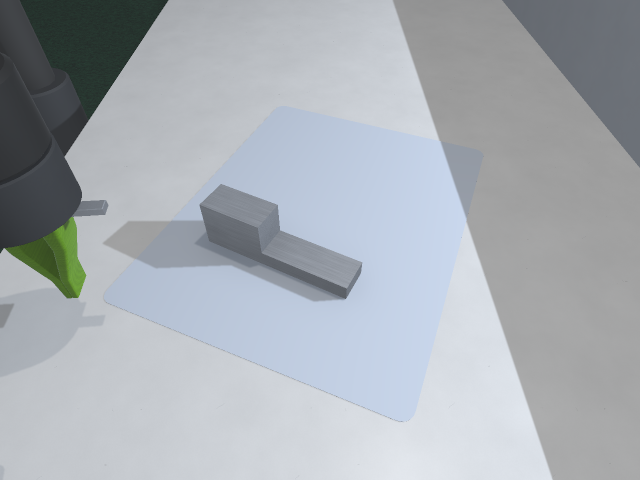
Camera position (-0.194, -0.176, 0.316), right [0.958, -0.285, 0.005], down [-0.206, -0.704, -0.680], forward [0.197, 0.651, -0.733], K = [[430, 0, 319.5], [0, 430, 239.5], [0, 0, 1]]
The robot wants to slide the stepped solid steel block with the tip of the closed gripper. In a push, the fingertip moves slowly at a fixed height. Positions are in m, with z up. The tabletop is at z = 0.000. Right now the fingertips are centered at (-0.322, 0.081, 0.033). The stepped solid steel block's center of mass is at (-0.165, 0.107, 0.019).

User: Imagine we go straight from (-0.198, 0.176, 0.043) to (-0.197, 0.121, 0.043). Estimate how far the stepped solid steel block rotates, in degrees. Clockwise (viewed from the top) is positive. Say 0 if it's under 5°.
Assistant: -19
